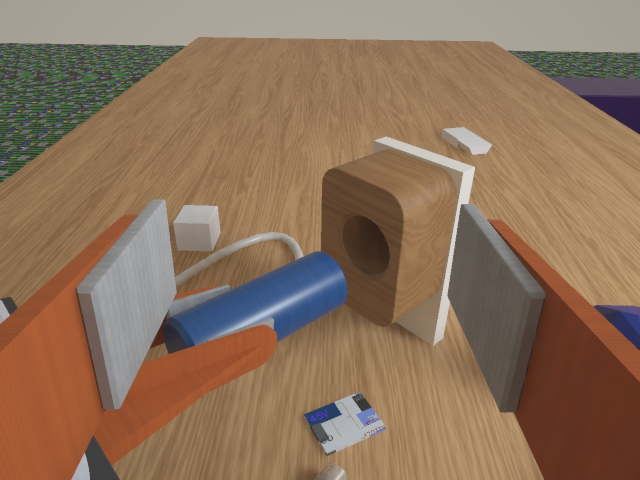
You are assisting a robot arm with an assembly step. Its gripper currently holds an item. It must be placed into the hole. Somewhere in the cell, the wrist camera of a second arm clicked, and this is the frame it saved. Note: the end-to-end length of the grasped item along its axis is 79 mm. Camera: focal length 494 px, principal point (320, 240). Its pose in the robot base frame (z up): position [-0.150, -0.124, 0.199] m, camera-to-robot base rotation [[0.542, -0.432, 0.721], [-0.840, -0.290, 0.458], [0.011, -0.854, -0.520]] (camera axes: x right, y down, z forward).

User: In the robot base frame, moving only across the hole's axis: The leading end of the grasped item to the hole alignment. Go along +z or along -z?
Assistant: +z

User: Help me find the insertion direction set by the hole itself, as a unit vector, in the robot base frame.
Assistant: [0.97, -0.26, 0.00]

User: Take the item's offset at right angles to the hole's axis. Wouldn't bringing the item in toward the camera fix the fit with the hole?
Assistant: Yes

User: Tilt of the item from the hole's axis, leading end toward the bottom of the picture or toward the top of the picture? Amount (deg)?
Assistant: Down, 1°

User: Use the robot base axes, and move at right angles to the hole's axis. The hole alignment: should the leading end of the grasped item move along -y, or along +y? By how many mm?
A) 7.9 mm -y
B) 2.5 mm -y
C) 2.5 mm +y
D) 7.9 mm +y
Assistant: B

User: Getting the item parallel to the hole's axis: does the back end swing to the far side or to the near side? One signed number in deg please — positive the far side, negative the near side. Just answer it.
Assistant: 2

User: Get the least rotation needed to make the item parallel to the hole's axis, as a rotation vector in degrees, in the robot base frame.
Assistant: [0, -2, -1]

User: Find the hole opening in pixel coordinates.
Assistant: (362, 247)

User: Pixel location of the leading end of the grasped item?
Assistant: (328, 278)

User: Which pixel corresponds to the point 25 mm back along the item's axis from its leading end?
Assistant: (288, 298)

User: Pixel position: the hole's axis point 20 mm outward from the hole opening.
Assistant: (332, 262)

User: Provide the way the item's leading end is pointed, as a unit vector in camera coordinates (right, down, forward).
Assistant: [0.73, -0.32, 0.60]

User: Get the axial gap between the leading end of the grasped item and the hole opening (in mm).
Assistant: 20.0 mm

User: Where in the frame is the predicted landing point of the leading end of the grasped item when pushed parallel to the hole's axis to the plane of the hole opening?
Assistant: (357, 262)
